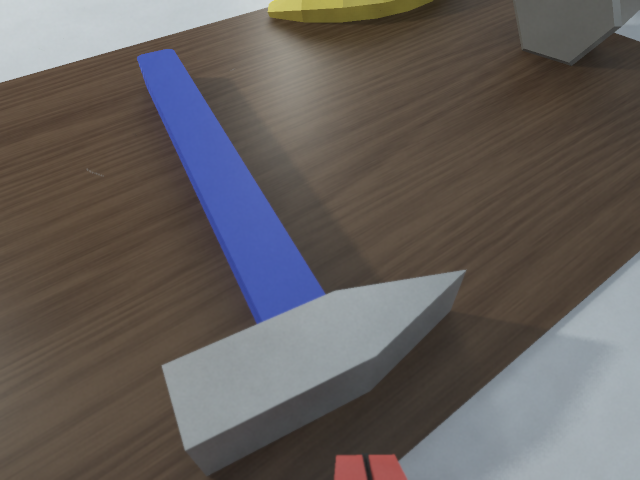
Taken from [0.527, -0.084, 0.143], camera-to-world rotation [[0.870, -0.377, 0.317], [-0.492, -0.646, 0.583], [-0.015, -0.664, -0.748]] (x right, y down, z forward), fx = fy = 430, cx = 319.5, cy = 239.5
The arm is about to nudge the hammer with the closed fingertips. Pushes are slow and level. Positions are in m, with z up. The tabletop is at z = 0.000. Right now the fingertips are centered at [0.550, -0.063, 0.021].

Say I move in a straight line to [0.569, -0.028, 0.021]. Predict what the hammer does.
It slides, and turns counterclockwise by about 10° (seen from above).

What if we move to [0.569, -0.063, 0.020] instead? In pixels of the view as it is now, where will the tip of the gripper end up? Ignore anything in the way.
[424, 431]

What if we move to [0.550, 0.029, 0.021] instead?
[232, 240]

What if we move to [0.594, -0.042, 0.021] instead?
[444, 329]
